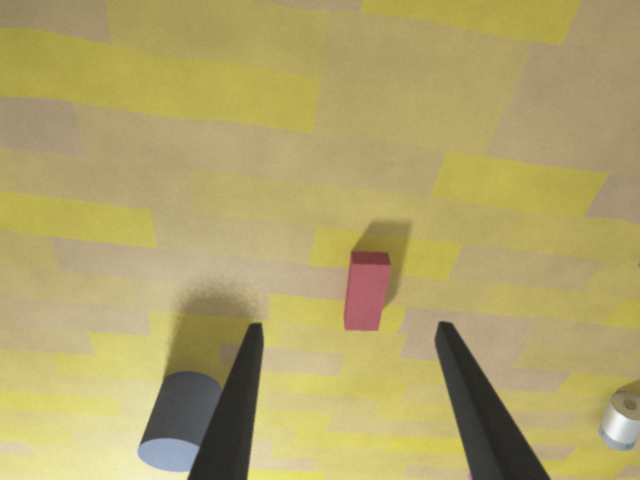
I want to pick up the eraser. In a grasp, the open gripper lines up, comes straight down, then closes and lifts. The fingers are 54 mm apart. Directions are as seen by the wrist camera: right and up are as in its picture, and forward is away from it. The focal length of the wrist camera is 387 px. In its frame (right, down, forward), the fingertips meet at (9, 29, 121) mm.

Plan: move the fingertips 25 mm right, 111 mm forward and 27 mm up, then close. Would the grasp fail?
Yes.

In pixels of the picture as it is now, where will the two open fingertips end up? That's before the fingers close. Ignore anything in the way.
(331, 242) and (422, 241)

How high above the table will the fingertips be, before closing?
4 mm

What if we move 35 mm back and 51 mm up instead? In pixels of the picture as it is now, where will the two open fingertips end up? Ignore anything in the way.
(239, 137) and (484, 137)

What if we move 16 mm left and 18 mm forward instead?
(226, 320) and (377, 319)

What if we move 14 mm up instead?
(263, 286) and (436, 285)

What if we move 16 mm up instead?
(263, 281) and (436, 280)

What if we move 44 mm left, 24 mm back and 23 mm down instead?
(73, 444) and (289, 442)

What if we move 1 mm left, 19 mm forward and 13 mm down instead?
(269, 356) and (418, 355)
